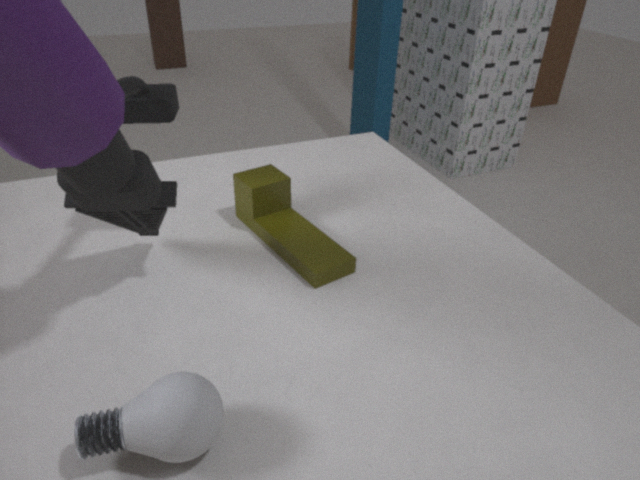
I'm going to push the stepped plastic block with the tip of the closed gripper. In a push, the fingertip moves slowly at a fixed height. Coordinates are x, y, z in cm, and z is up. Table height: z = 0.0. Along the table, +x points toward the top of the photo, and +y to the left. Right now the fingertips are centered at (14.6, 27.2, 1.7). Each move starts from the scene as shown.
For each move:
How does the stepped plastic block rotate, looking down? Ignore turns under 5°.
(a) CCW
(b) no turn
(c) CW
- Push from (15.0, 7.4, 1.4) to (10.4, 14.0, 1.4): c
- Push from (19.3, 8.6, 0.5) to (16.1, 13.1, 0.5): c
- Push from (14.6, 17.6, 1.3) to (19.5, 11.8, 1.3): a
